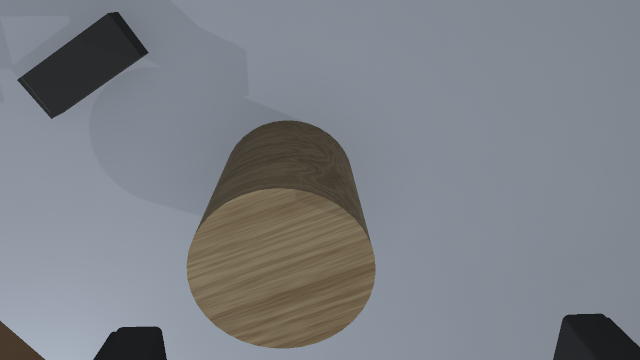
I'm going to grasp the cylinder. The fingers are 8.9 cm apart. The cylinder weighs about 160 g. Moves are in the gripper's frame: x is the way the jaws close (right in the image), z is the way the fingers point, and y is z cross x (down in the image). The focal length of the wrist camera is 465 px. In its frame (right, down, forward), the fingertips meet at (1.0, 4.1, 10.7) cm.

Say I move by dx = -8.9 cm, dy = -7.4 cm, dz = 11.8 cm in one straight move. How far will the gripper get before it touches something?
All the way

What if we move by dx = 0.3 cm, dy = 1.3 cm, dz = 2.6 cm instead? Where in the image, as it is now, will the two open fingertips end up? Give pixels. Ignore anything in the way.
(210, 330) and (512, 321)

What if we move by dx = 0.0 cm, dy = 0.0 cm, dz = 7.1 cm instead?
(220, 219) and (458, 214)

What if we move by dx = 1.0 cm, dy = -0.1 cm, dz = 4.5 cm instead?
(237, 254) and (514, 247)

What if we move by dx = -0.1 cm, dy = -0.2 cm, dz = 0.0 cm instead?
(161, 356) and (550, 344)

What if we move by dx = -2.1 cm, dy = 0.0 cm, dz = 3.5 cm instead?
(127, 277) and (426, 270)

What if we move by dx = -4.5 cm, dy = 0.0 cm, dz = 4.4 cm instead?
(61, 263) and (345, 256)
